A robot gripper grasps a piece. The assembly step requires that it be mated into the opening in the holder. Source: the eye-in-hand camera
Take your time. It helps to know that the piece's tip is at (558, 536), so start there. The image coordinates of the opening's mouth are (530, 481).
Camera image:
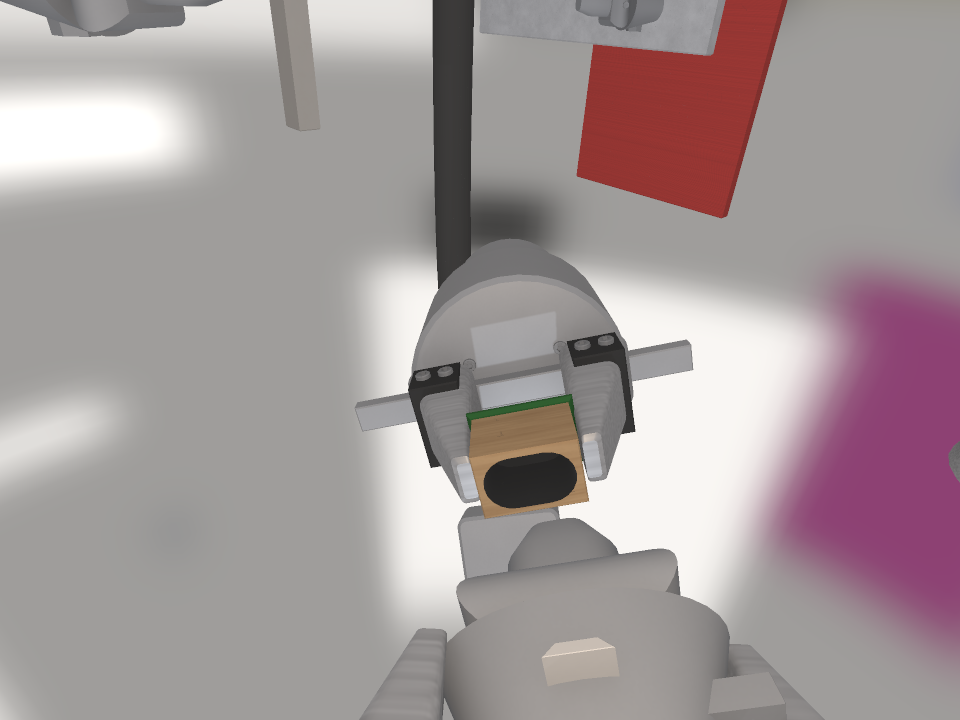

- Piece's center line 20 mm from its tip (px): (569, 601)
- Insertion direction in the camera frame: [0.01, -0.38, 0.93]
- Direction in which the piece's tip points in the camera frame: [0.01, -0.36, 0.93]
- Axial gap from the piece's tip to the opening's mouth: 20 mm
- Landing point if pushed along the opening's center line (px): (550, 485)
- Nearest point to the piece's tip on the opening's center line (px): (535, 530)

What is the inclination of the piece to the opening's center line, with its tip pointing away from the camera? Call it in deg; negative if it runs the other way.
1

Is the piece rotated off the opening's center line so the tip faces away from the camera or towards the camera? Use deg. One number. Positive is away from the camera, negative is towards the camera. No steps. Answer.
1

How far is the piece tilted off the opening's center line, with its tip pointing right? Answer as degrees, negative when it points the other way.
-1

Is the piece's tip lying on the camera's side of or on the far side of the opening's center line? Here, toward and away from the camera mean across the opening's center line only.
Far side

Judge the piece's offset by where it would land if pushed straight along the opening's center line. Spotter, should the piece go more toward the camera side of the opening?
Yes

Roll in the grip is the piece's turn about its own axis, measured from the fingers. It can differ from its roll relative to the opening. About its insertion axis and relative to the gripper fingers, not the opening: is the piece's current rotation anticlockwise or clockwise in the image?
anticlockwise
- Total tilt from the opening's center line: 1°
